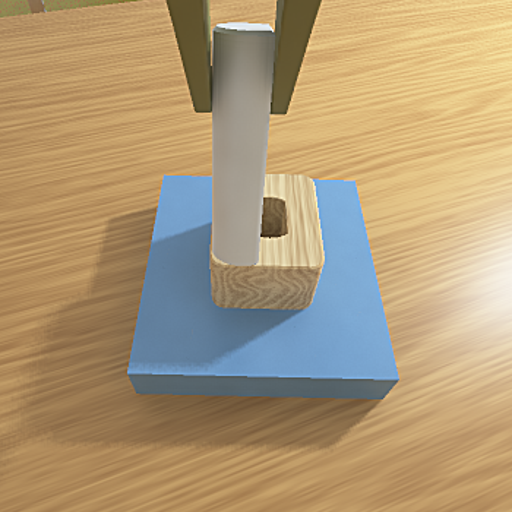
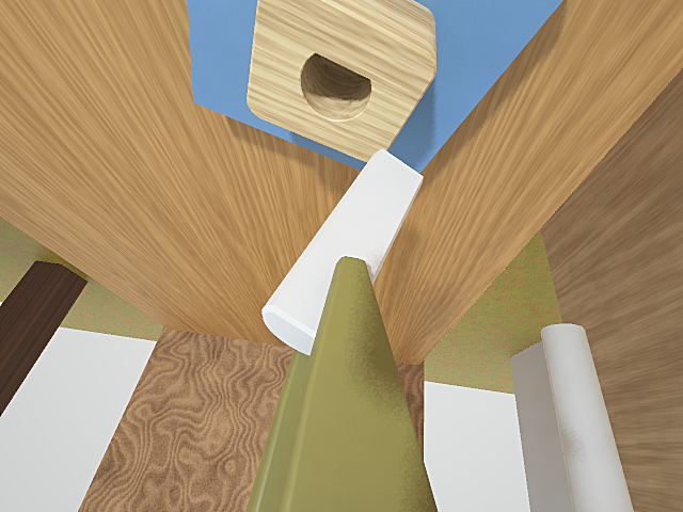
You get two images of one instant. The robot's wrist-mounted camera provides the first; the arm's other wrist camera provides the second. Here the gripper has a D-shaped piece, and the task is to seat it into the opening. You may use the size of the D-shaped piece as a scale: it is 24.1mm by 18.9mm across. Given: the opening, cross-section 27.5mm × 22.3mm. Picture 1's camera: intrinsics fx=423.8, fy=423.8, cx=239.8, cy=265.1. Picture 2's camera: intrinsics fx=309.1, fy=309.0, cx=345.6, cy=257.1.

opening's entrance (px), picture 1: [269, 216]
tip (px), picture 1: [240, 251]
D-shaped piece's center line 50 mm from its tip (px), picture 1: [246, 131]
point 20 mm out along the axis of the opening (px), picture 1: [272, 185]
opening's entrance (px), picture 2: [335, 88]
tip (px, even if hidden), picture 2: [395, 172]
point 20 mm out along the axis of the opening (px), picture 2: [326, 120]
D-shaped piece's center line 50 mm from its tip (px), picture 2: [346, 254]
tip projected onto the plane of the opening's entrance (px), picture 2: [397, 149]
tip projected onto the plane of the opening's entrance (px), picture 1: [240, 272]
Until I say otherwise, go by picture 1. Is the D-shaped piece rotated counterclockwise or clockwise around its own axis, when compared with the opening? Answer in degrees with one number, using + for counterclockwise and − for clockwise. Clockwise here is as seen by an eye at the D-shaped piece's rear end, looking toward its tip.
0.0
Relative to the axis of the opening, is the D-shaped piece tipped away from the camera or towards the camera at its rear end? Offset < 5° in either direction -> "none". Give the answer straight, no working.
away
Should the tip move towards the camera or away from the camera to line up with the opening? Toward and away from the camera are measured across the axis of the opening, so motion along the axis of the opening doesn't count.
away
